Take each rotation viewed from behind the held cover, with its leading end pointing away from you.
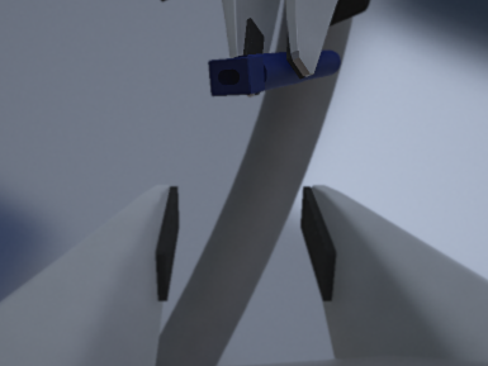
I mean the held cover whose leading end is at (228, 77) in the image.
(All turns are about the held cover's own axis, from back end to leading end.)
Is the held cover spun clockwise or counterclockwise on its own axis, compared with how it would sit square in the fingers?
counterclockwise
